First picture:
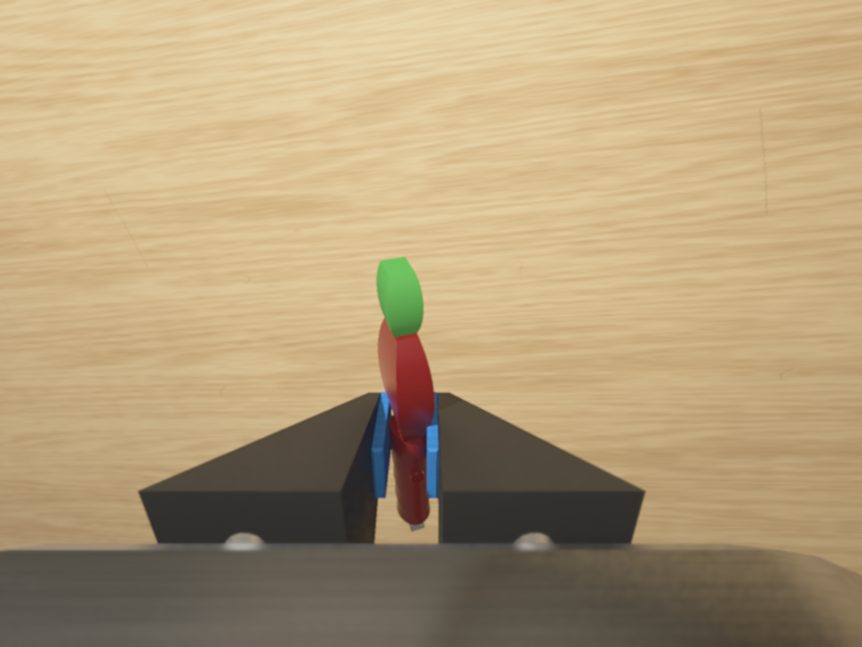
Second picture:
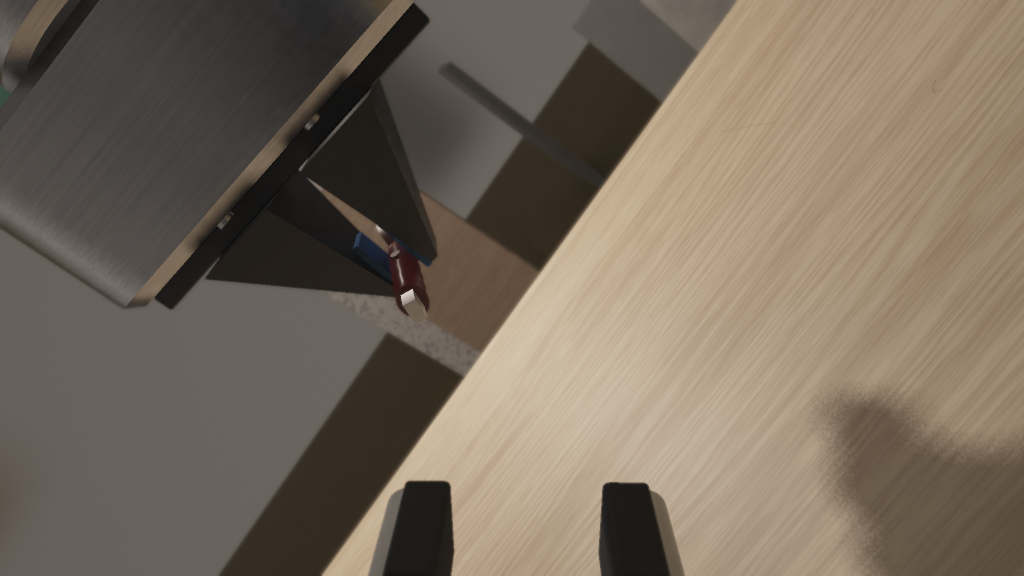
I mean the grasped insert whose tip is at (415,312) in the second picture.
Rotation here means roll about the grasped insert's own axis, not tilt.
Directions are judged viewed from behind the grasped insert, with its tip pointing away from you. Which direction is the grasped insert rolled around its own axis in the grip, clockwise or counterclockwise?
counterclockwise
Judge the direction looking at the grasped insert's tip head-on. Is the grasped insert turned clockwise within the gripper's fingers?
yes
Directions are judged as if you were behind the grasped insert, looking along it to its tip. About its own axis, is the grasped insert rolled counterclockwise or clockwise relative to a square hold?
counterclockwise
